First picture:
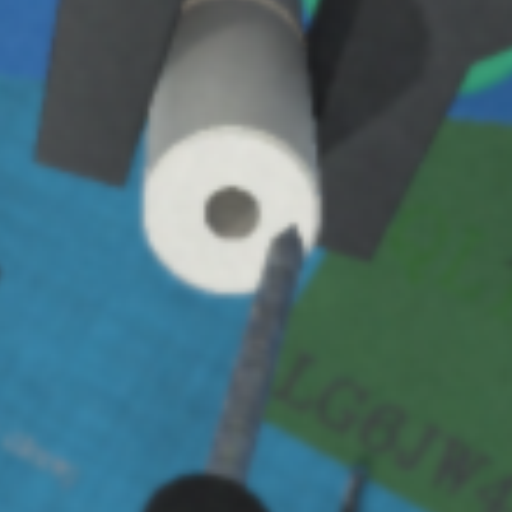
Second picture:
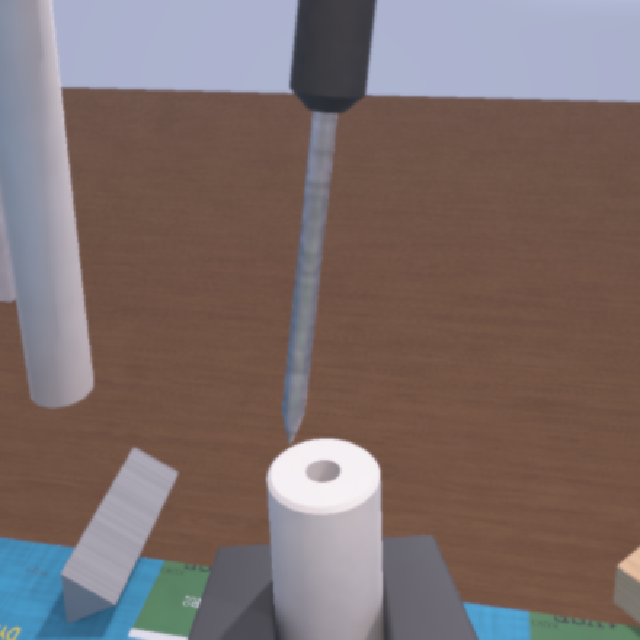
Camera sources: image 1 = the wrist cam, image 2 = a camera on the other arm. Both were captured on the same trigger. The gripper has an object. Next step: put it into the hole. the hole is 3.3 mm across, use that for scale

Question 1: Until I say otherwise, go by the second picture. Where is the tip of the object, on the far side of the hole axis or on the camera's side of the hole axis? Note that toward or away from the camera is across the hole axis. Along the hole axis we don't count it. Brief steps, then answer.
The second picture: tip at [290, 442], hole at [323, 470]
The first picture: tip at [293, 225], hole at [232, 213]
Let g be the gap along the axis, d the offset away from the second picture's camera, and s the offset to the right in the second picture
s ≈ -2.8 mm
In the second picture it looks 2.4 mm out along the axis: 0.81 g + 0.59 d + 0.01 s = 2.4
In the first picture it looks 0.7 mm out along the axis: 0.42 g + 0.87 d - 0.26 s = 0.7
Solving: g = 4.7 mm, d = -2.3 mm
=> Camera's side
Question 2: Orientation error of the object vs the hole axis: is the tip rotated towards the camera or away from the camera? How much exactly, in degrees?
Towards, 3 degrees
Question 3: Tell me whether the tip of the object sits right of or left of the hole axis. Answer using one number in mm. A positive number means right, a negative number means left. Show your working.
Tip at [290, 442], hole at [323, 470]
Gap along the axis ≈ 4.8 mm
Pushed straight in, it lands at [292, 490]
Its miss has a component of 31.7 px left
Scale that way ≈ 11.23 px/mm
Offset = 31.7 / 11.23 = 2.8 mm
=> -2.8
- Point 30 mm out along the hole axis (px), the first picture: [237, 499]
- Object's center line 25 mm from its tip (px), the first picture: [227, 468]
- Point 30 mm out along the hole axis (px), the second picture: [310, 151]
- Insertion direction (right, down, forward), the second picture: [0.03, 0.98, 0.22]
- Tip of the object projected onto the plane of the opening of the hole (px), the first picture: [291, 188]
